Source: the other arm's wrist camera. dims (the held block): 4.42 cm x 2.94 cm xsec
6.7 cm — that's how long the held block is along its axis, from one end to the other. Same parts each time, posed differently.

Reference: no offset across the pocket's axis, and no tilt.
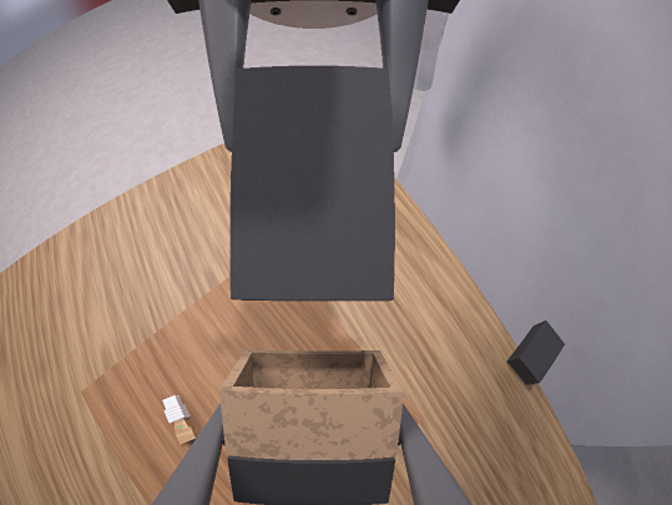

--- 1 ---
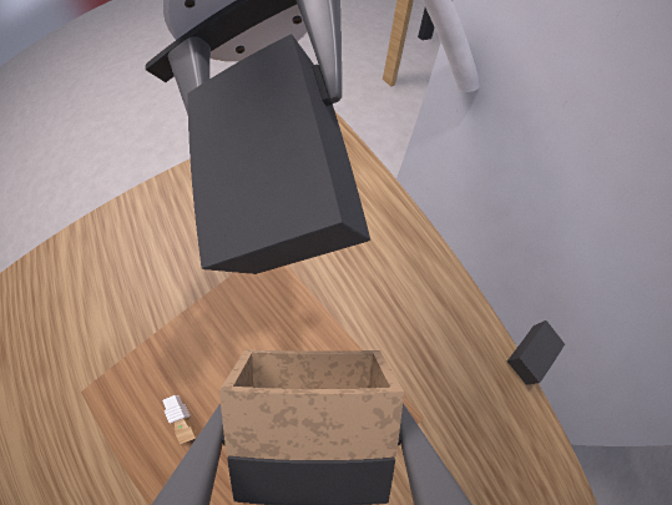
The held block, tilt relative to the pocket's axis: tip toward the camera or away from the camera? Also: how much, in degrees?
Toward, 14°

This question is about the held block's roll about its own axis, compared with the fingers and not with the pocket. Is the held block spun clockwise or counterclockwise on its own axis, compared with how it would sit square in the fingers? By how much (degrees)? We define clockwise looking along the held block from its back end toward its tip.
0°

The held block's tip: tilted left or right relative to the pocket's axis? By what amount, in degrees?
Right, 12°

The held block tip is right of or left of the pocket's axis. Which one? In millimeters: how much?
Left, 7 mm
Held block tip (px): (289, 254)
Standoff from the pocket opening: 37 mm

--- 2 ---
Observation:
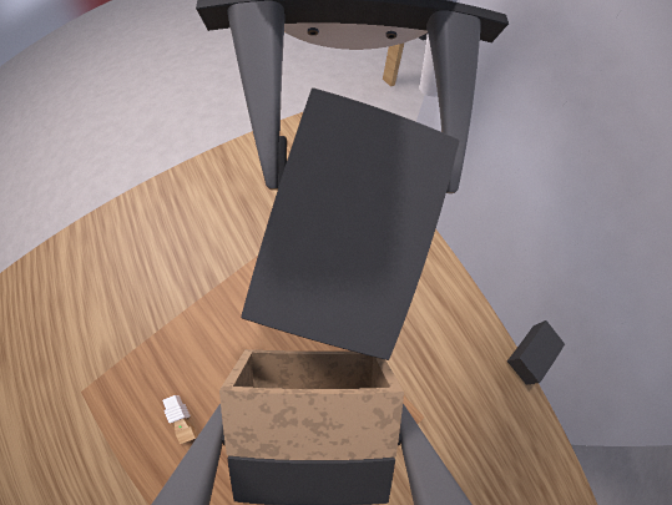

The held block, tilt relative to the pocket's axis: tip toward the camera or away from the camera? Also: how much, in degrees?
Away, 3°

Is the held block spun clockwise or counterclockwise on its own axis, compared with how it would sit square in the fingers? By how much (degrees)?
Counterclockwise, 1°

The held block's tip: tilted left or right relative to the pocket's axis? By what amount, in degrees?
Left, 17°

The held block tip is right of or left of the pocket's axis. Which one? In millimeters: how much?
Right, 1 mm
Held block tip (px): (315, 325)
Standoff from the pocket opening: 14 mm

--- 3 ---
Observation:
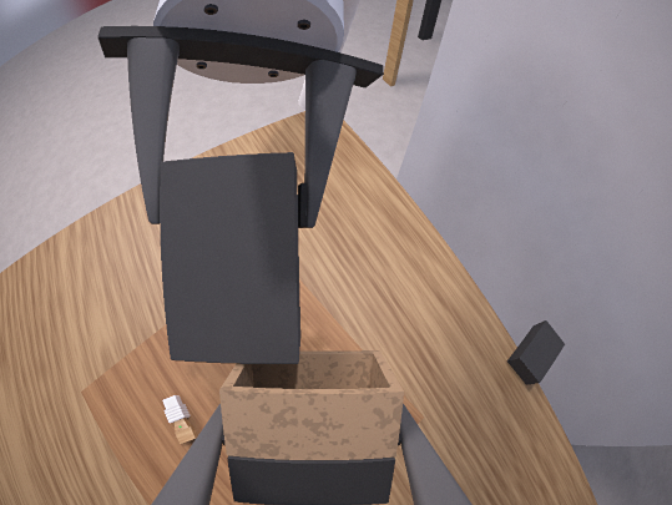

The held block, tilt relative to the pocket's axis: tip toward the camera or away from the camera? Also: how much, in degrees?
Away, 1°

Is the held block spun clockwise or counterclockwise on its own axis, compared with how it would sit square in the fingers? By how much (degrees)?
Clockwise, 21°

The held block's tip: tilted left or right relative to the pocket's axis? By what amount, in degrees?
Right, 1°

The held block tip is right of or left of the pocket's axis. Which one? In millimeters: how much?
Left, 25 mm
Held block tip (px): (240, 349)
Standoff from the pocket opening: 2 mm

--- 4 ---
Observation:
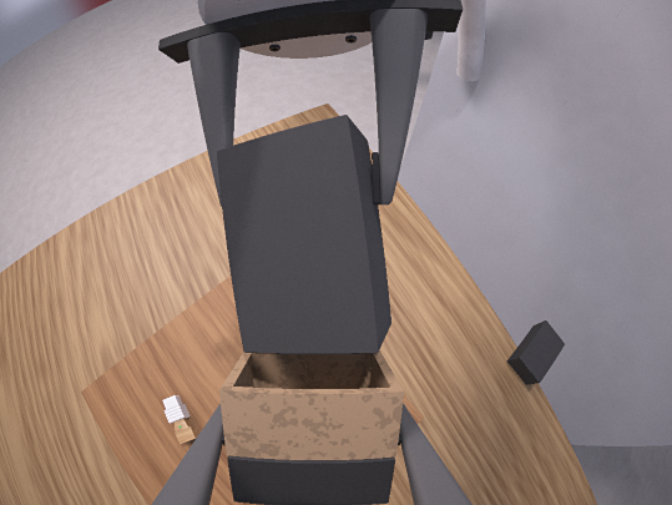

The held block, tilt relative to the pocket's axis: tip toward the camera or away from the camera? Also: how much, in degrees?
0°

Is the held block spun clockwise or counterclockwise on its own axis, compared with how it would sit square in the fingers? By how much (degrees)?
Clockwise, 9°

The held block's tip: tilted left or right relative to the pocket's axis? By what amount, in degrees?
Right, 8°

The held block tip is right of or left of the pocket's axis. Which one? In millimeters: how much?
Right, 3 mm
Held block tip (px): (321, 339)
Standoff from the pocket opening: 8 mm

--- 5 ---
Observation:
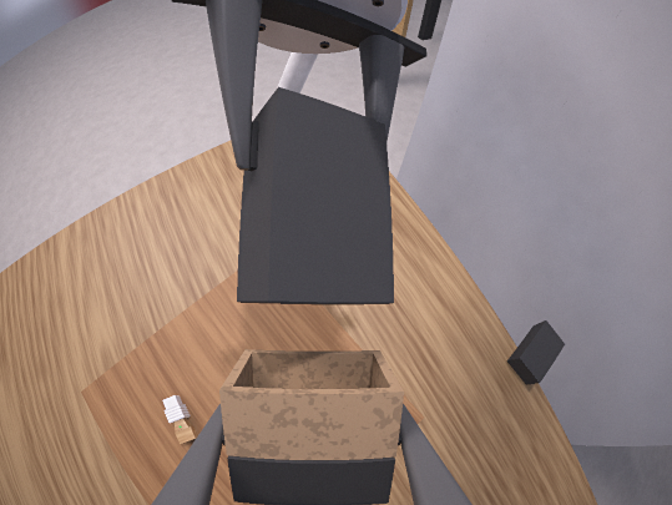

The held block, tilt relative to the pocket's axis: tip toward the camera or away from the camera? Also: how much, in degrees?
Toward, 12°

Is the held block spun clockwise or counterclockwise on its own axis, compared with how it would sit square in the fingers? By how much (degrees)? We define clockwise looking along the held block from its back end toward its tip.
Counterclockwise, 1°

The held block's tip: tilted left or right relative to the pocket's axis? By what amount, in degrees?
0°

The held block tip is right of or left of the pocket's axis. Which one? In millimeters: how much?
Right, 1 mm
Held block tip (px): (314, 304)
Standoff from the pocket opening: 21 mm

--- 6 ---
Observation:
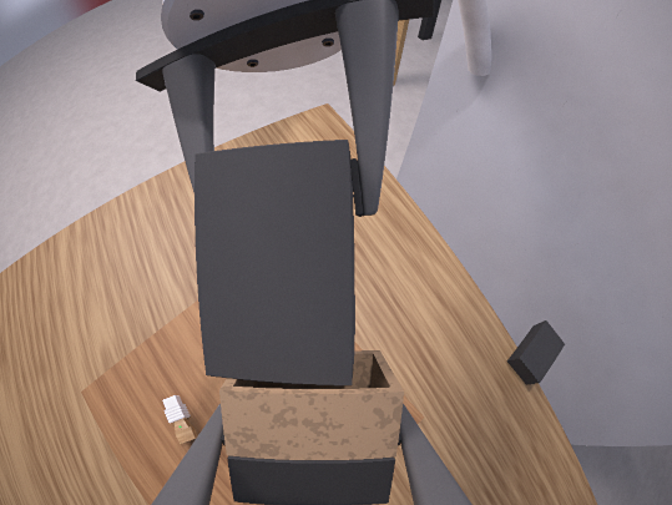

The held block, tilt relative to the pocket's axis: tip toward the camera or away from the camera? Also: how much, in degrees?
Away, 1°

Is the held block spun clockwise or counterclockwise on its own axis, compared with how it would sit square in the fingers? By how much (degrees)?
Counterclockwise, 9°

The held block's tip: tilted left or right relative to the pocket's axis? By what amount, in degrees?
Right, 2°

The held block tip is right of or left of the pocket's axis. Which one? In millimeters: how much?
Left, 8 mm
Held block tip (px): (286, 364)
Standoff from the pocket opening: 1 mm
